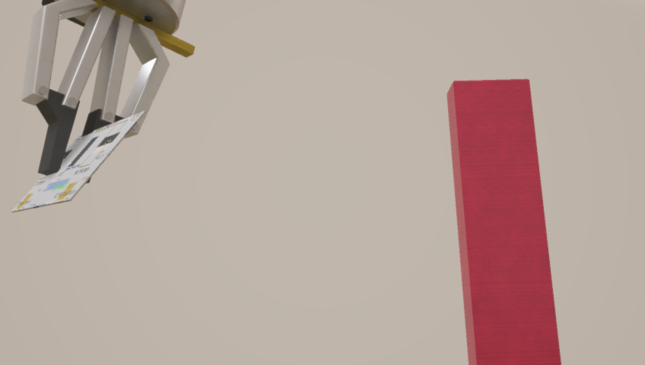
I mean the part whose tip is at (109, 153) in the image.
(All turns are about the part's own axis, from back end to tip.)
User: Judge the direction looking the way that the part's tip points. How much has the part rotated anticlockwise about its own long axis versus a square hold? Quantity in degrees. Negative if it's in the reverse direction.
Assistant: 23.5
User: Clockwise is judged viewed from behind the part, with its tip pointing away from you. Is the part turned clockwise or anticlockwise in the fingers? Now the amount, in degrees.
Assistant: Anticlockwise, 23.5°
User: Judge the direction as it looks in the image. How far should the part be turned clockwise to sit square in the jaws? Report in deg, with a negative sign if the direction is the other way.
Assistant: -23.5
